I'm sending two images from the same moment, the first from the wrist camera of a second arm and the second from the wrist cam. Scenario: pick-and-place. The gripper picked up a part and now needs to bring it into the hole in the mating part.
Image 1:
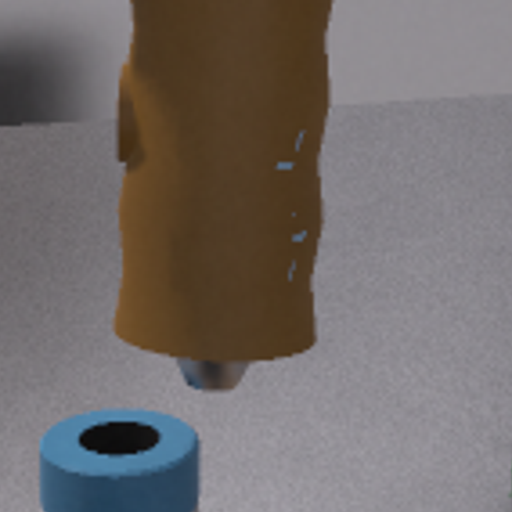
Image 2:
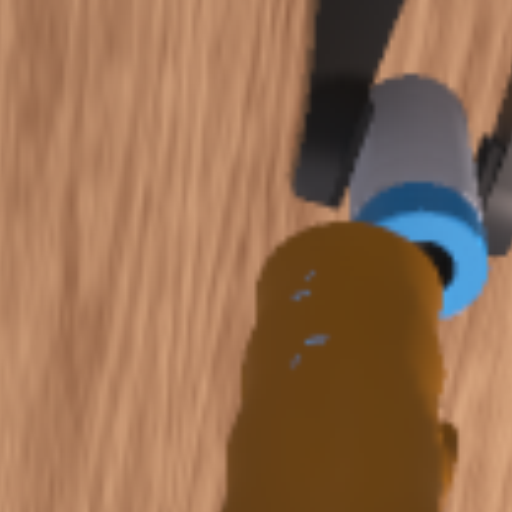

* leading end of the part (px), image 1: [211, 382]
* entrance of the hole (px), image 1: [119, 437]
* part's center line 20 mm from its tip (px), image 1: [220, 211]
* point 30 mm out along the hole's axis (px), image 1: [118, 190]
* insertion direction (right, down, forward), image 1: [0.00, 0.99, 0.10]
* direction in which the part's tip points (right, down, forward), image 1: [-0.05, 1.00, 0.09]
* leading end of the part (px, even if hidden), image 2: [351, 267]
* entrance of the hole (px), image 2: [419, 269]
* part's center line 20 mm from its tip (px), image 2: [343, 375]
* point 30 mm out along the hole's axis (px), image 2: [431, 430]
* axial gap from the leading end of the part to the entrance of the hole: 0.0079 m
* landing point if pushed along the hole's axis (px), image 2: [352, 231]
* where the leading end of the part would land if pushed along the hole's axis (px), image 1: [211, 447]
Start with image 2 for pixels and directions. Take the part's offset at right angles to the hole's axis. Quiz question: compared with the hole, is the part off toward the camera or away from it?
Toward it
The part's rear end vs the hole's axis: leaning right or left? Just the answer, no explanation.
left
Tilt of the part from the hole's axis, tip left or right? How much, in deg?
3 deg right
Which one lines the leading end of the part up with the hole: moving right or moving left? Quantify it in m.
0.0090 m right
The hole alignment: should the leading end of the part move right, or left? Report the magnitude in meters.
0.0090 m right
